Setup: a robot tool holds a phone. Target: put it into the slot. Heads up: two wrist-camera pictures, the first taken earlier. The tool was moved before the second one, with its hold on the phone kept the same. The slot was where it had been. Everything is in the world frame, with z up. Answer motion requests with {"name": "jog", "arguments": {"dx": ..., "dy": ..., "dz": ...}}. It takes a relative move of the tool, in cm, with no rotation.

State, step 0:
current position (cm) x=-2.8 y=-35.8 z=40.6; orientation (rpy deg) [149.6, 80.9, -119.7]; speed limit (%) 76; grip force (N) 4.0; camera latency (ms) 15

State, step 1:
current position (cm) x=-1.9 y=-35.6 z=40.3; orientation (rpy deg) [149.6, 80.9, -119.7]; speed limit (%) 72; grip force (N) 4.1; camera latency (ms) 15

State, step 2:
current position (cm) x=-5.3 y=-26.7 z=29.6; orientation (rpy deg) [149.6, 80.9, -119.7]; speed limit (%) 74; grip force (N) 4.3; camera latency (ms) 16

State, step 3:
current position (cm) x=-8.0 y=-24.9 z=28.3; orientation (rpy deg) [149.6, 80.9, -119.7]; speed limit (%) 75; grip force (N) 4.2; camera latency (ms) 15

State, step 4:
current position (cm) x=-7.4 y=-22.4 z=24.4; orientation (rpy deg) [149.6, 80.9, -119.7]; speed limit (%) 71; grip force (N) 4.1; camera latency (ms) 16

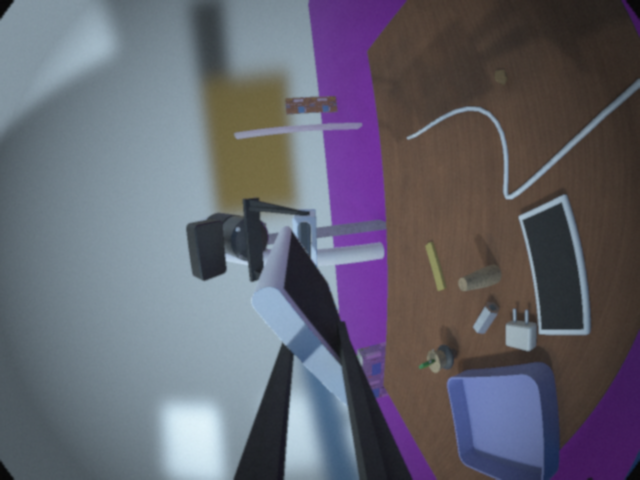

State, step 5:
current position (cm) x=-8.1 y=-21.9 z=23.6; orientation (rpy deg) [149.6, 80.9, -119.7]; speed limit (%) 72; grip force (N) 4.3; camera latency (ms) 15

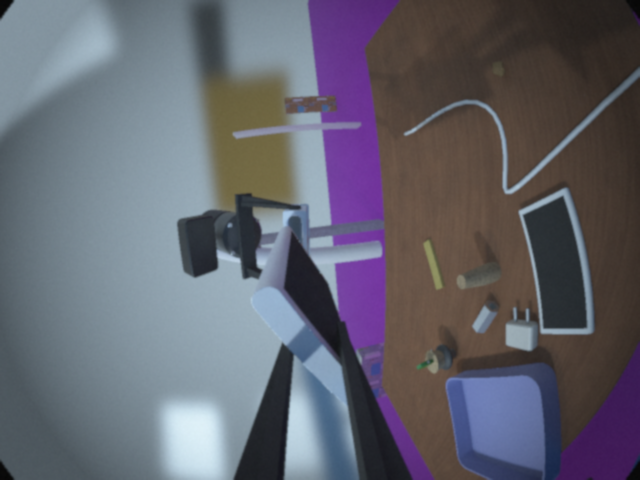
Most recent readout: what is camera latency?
15 ms

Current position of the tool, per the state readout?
x=-8.1 y=-21.9 z=23.6
